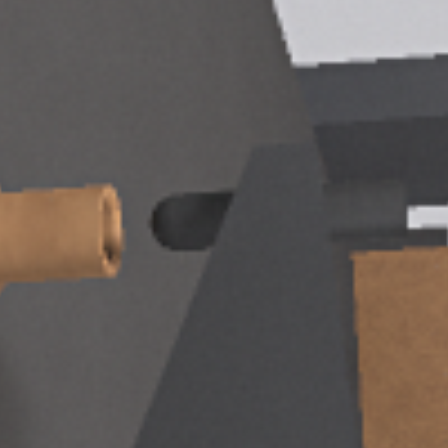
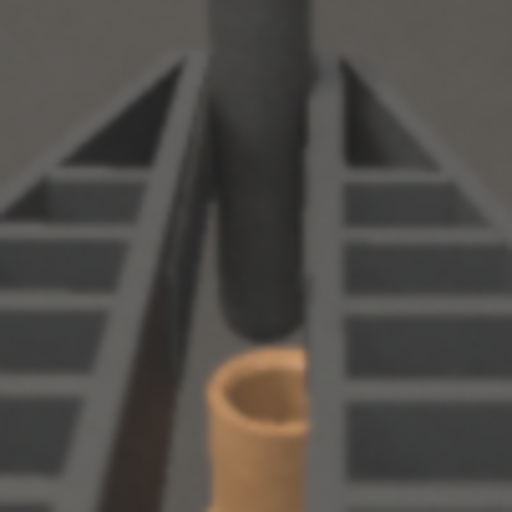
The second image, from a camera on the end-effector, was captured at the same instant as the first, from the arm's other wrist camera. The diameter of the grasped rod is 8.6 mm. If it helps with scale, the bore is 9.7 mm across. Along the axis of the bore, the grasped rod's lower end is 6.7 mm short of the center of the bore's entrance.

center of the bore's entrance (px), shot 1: (110, 230)
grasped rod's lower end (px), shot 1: (151, 224)
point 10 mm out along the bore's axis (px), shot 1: (175, 226)
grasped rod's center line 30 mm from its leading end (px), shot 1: (350, 211)
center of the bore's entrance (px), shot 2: (281, 390)
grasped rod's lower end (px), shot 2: (265, 336)
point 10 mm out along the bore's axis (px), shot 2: (280, 301)
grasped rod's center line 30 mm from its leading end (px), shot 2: (260, 34)
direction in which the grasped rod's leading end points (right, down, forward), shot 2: [-0.01, 0.90, 0.44]
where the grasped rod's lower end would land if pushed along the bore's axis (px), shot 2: (266, 394)
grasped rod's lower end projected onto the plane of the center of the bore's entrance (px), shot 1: (108, 227)
